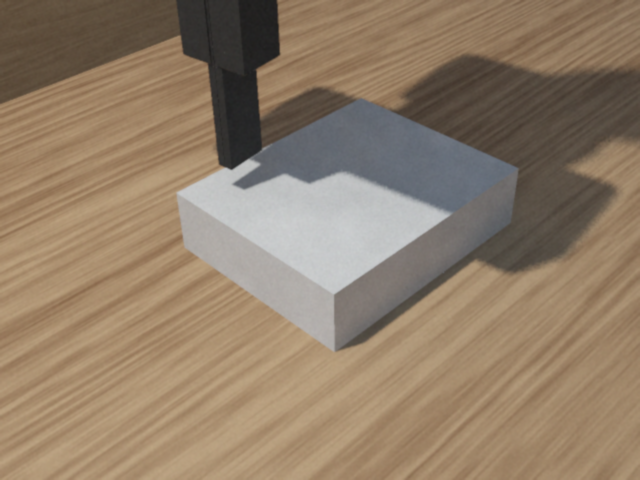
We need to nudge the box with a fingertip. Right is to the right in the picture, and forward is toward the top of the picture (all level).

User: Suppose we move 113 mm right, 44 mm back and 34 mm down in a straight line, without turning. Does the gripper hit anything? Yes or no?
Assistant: Yes
